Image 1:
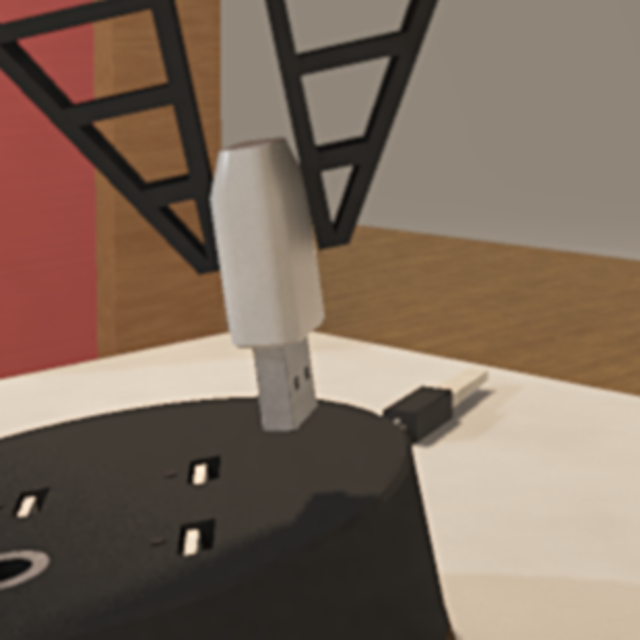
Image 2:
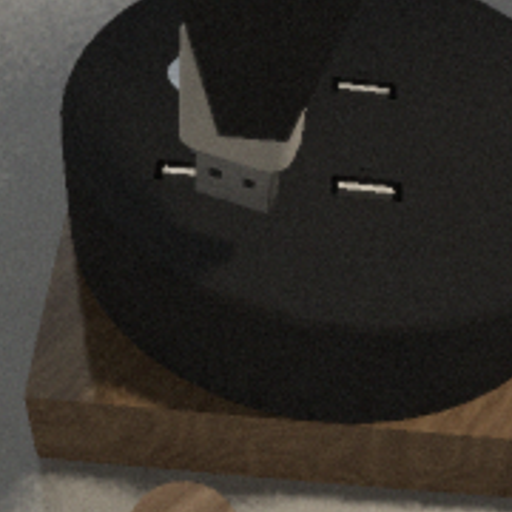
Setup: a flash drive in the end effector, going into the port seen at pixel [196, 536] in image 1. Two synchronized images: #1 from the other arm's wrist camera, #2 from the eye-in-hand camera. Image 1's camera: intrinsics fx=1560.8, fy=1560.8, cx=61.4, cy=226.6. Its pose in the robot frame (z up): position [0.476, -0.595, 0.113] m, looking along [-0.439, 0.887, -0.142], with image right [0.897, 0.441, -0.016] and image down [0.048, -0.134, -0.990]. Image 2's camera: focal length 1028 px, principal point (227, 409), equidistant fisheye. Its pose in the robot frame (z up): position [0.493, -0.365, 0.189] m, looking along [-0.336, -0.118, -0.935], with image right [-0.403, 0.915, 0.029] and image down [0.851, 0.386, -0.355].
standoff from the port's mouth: 11.1 mm
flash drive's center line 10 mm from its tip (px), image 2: (239, 148)
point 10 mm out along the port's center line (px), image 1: (180, 465)
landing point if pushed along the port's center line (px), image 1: (308, 496)
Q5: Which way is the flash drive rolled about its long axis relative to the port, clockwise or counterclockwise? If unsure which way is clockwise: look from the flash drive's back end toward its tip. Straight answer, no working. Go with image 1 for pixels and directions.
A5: clockwise
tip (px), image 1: (291, 419)
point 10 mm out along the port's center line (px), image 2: (192, 128)
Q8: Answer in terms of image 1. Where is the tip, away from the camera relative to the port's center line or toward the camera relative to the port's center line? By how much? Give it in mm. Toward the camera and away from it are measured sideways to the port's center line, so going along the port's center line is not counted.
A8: 7.0 mm away
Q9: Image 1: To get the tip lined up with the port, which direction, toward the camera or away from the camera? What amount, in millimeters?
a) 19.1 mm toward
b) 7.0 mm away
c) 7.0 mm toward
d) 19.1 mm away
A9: c
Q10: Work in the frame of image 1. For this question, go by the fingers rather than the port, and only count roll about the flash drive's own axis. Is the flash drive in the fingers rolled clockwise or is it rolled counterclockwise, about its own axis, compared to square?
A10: clockwise
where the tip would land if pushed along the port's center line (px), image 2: (232, 241)
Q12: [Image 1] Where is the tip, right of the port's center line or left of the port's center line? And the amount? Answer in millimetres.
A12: 15.9 mm right
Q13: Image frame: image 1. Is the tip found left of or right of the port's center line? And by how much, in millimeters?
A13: 15.9 mm right
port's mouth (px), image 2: (191, 171)
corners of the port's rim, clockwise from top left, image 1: (180, 524), (216, 517), (213, 549), (175, 555)
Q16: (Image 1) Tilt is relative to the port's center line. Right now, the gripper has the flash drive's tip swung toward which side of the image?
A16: Left
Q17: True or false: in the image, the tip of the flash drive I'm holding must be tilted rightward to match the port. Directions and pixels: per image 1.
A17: True
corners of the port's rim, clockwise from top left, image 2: (156, 159), (228, 164), (226, 184), (153, 179)
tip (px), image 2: (235, 192)
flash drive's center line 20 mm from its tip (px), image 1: (271, 276)
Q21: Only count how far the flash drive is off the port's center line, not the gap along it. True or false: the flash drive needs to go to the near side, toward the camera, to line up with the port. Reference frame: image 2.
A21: False
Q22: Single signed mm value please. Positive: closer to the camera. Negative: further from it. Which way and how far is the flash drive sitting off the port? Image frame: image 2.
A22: 15.7
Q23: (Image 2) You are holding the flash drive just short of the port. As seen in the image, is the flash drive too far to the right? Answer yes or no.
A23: Yes
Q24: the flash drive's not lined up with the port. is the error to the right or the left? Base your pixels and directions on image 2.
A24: to the right
